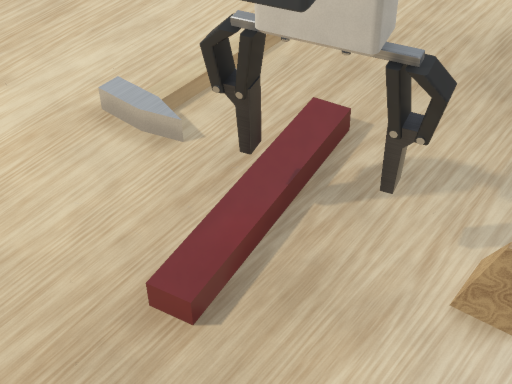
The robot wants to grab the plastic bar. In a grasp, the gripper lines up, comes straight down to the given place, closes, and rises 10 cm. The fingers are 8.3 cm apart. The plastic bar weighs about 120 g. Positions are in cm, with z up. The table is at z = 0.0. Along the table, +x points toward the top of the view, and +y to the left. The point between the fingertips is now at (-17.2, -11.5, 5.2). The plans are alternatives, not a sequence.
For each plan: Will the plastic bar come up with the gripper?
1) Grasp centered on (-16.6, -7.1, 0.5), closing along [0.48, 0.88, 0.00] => Yes.
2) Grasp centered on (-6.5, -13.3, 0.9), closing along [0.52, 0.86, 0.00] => Yes.
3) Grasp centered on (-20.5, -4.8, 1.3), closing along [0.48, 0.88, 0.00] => Yes.
